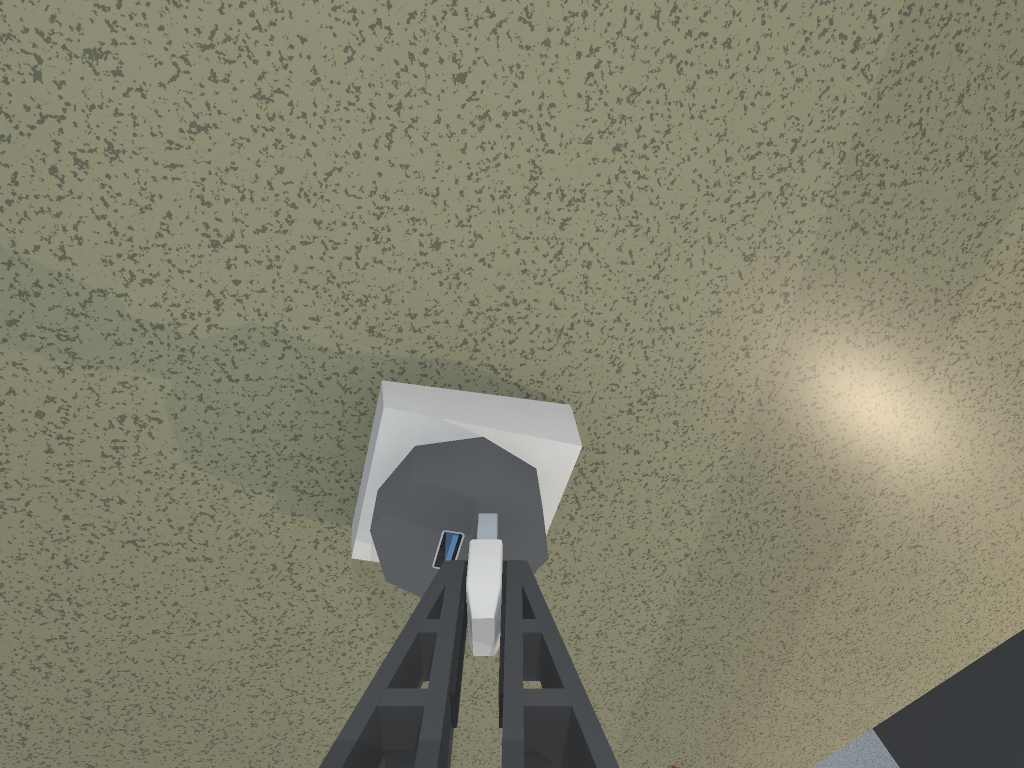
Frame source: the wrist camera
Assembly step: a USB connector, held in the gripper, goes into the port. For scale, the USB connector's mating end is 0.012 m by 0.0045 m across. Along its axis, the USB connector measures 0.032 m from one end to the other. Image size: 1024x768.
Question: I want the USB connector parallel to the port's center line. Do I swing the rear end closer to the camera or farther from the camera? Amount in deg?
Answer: Farther, 4°
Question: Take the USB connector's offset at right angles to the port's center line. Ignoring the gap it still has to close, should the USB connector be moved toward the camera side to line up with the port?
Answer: No
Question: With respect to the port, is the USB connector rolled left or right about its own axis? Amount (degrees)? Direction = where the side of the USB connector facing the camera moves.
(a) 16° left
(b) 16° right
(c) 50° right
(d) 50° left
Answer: a
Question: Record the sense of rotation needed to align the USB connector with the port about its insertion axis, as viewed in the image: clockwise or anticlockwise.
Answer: clockwise
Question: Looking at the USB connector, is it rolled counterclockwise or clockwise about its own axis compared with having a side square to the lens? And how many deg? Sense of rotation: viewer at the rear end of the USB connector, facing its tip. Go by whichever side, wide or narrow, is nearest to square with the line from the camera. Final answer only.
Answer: Counterclockwise, 3°
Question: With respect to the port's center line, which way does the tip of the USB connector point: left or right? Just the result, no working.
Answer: Right
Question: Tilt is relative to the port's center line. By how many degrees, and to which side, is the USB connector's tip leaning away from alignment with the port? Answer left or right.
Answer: 4 degrees, right
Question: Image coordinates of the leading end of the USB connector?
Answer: [488, 532]
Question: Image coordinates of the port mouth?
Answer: [448, 550]
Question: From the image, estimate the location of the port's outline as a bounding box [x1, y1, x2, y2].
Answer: [433, 531, 463, 569]
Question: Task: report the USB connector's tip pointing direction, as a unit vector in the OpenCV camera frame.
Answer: [-0.01, -0.43, 0.90]
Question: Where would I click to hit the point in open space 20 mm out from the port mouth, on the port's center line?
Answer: [446, 615]
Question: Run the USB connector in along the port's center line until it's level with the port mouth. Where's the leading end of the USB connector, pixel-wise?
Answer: [488, 526]
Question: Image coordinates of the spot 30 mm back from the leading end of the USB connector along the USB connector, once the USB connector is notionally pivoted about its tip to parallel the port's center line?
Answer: [493, 637]
